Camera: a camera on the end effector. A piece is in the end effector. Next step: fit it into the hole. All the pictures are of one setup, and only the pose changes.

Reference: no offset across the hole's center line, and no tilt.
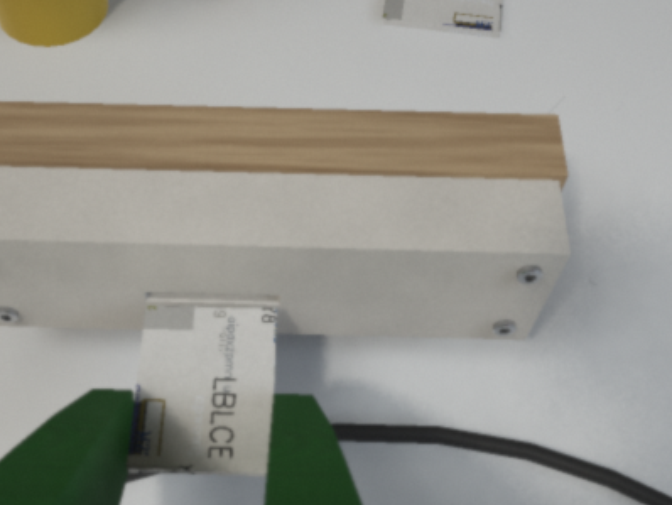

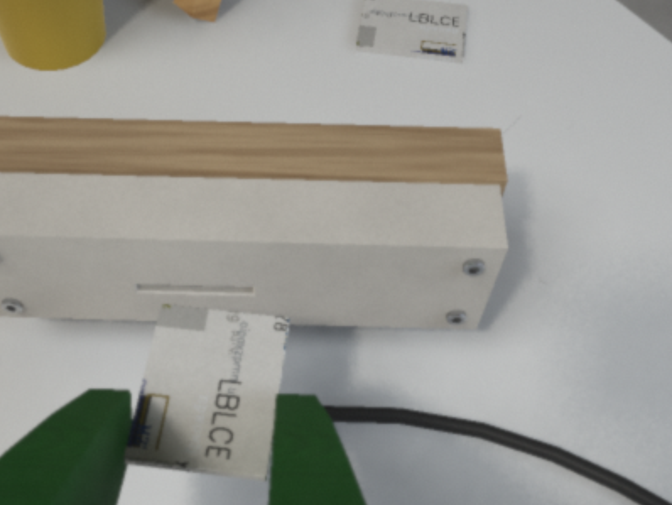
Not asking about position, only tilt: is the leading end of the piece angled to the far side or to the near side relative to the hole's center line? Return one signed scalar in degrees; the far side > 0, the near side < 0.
1

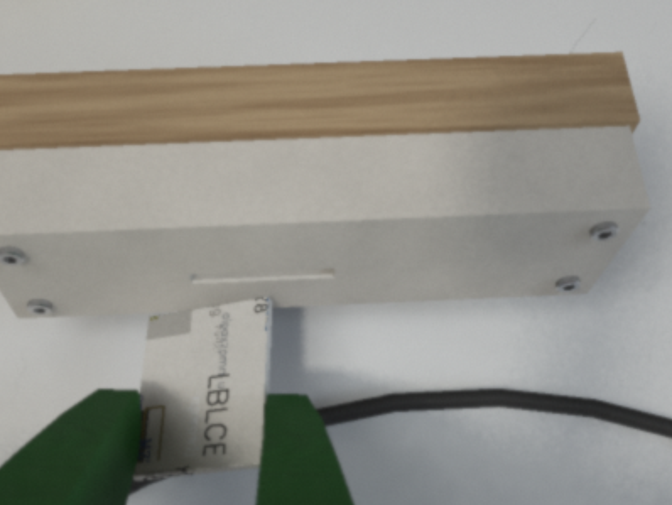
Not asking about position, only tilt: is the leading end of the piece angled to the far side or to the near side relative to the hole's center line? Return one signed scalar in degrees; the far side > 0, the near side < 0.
5
